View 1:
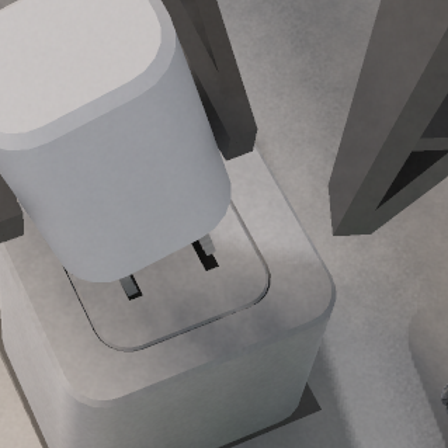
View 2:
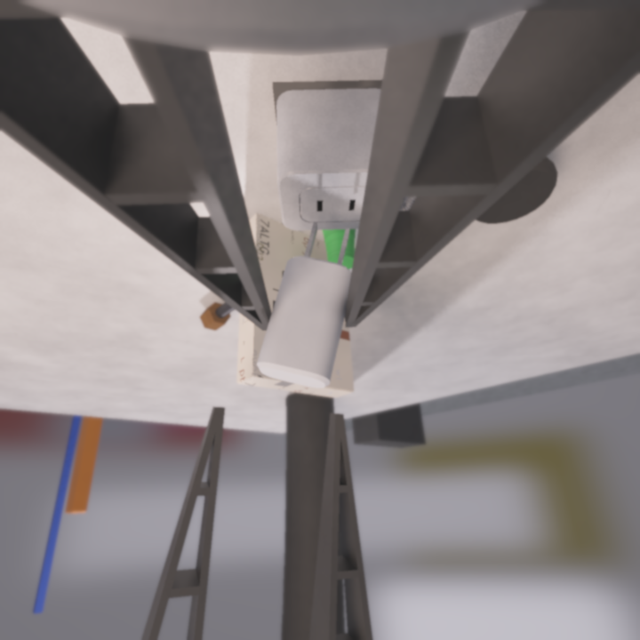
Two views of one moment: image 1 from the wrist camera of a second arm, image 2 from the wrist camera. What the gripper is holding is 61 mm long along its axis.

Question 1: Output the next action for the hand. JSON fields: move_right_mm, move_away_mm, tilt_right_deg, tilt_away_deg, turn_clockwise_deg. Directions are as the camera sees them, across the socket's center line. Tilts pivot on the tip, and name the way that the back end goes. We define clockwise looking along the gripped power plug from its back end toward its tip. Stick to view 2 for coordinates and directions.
{"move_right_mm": 2.4, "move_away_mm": -2.7, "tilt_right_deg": 16, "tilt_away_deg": 3, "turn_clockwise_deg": 0}
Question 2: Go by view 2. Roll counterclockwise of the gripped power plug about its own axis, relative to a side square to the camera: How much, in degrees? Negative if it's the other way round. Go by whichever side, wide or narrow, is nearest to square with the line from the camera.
6
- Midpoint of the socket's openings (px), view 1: [164, 264]
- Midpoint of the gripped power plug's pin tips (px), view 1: [163, 257]
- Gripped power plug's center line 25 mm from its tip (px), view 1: [127, 185]
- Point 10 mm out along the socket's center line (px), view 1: [169, 232]
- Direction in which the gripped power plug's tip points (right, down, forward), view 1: [0.20, 0.40, 0.89]
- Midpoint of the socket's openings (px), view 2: [336, 205]
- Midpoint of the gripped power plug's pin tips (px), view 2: [331, 229]
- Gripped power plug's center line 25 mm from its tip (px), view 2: [316, 285]
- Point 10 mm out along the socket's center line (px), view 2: [337, 227]
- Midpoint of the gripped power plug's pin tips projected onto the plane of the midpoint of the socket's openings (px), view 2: [330, 210]
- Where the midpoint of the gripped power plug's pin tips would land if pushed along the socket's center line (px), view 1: [160, 285]
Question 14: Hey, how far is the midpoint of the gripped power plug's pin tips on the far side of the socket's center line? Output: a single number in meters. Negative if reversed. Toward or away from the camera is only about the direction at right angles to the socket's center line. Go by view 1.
-0.004
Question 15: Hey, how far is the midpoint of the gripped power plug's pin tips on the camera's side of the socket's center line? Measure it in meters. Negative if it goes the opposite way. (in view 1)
0.004
